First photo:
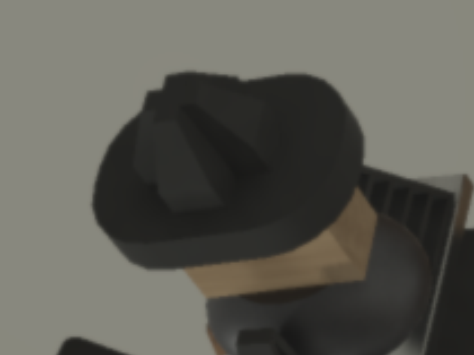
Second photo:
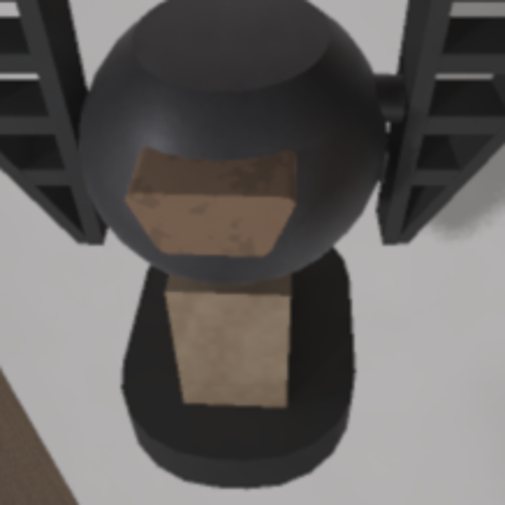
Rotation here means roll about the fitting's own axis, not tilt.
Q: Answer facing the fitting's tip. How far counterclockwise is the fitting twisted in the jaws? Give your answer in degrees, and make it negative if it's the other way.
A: 3
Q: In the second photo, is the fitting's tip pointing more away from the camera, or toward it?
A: away
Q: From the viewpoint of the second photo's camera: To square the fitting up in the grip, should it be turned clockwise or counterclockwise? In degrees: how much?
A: counterclockwise, 3°
